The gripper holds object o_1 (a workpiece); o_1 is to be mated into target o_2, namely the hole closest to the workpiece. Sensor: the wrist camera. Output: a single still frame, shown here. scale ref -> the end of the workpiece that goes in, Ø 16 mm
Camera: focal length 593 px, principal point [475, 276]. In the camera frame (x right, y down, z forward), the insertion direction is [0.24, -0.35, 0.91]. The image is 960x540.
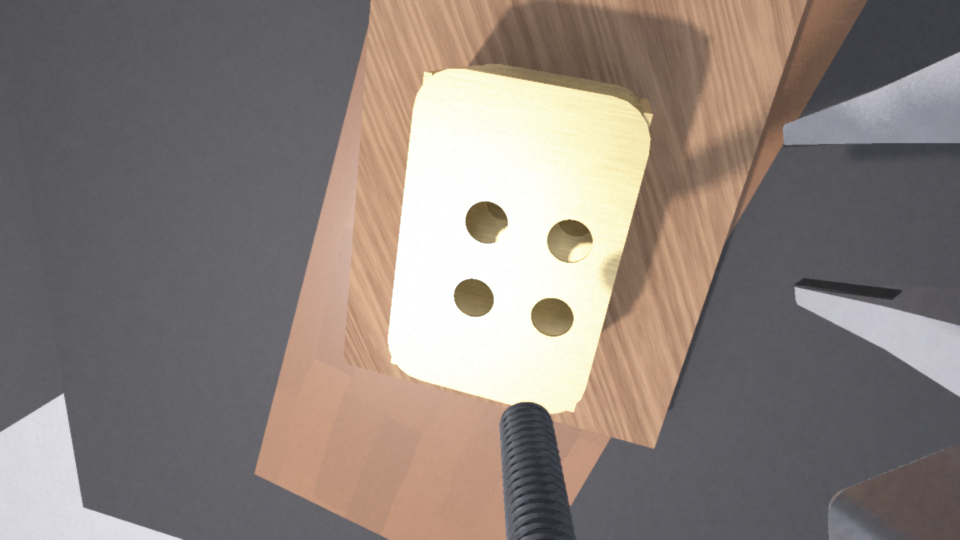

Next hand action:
Tilt the workpiece's rear end 14° to the left, pivoting on its leading end. Move the workpiece 1.1 mm to the left and 4.0 mm toward the viewer. Then push it straight in.
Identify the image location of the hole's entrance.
[552, 317]
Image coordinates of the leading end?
[525, 422]
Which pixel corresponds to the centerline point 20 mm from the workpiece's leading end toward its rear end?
[531, 468]
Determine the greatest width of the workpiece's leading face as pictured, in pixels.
48
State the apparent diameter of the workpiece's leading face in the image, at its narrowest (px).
40
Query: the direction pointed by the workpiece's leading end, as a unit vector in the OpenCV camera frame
[0.00, -0.38, 0.93]
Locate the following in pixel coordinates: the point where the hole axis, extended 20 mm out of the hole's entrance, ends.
[545, 340]
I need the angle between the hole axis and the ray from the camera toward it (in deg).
26
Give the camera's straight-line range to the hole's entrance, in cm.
23.6 cm
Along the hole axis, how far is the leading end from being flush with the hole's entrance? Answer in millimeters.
65.6 mm
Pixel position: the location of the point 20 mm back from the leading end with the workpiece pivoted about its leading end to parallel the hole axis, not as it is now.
[513, 465]
